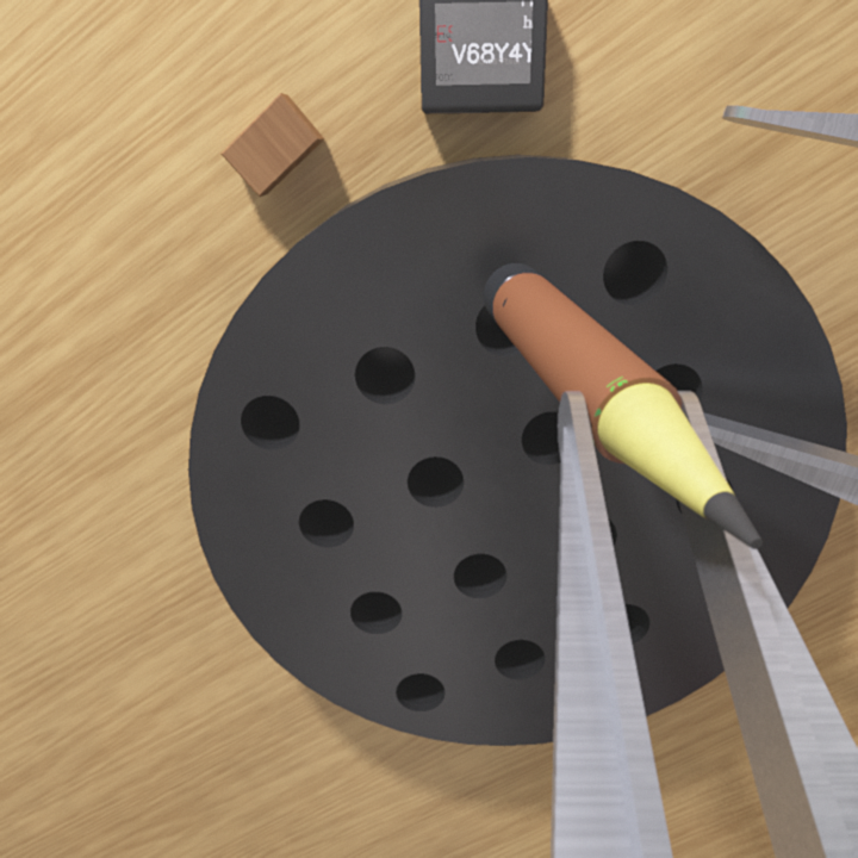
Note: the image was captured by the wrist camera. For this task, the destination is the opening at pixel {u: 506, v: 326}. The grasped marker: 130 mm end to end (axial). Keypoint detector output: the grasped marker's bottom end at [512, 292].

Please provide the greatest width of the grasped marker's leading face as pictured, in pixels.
55 px
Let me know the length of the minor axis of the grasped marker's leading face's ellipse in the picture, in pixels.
50 px
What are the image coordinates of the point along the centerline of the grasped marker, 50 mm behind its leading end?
[567, 349]
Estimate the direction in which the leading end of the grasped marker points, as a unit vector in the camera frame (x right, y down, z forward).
[-0.17, -0.45, 0.88]
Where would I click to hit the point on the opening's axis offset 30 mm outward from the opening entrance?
[516, 351]
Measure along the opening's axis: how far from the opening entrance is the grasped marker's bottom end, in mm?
22.2 mm
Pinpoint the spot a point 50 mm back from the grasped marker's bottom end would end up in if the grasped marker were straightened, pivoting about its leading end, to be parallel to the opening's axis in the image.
[535, 336]
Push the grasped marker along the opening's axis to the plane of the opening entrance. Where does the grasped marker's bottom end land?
[505, 278]
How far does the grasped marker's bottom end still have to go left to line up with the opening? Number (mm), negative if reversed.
-1.2
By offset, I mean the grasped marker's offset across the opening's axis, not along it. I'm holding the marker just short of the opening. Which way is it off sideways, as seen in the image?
Left.
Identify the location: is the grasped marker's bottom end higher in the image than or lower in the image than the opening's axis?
higher
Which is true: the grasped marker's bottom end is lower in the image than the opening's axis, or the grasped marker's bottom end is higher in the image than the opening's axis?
higher
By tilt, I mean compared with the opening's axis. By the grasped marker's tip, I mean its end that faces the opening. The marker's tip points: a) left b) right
a
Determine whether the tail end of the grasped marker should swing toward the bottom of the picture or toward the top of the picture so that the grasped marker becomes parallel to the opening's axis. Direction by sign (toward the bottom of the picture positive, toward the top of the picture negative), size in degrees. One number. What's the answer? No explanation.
-4
